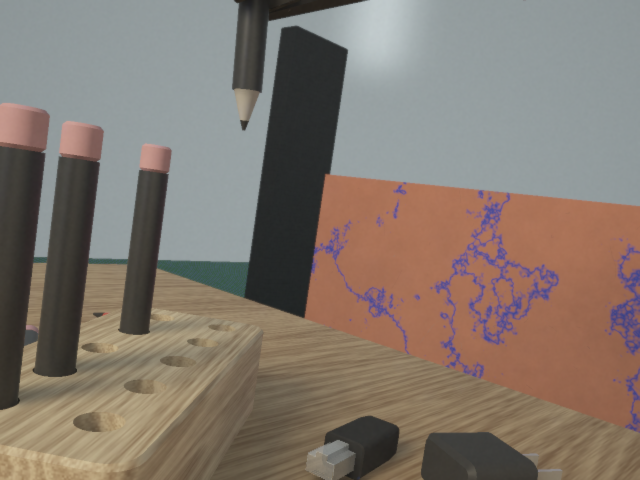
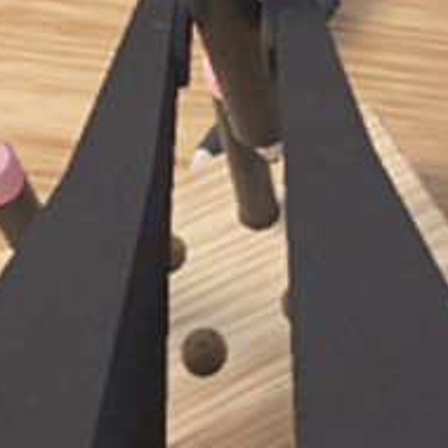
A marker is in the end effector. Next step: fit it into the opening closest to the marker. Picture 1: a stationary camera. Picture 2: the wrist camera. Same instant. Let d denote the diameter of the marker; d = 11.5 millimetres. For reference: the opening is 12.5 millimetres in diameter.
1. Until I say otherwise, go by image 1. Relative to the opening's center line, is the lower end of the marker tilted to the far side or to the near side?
Far side

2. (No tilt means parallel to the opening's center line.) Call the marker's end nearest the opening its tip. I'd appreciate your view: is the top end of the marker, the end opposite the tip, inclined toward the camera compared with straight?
Yes

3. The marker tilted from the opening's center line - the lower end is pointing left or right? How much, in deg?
Right, 3°

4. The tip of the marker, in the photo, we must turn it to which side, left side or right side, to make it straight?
left

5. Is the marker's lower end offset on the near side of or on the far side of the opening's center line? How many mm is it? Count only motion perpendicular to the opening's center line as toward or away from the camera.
Near side, 4.3 mm

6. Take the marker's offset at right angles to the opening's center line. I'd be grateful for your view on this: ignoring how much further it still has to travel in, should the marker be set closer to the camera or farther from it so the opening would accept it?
farther

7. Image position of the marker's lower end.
[243, 130]

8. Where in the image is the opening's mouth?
[202, 342]

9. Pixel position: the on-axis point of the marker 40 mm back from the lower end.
[252, 22]

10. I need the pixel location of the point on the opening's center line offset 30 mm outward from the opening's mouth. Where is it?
[212, 268]

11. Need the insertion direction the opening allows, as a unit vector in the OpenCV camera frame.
[-0.14, 0.99, 0.07]

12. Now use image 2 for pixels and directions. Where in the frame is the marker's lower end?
[275, 161]

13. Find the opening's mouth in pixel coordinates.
[304, 303]

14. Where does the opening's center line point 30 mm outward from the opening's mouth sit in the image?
[296, 253]

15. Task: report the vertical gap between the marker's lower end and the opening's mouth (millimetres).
85.0 mm

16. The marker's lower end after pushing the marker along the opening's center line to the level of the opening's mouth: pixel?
[303, 328]

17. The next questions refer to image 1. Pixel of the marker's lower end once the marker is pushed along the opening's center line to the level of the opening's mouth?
[214, 346]

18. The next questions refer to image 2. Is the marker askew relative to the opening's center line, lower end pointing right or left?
Right

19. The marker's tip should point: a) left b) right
a
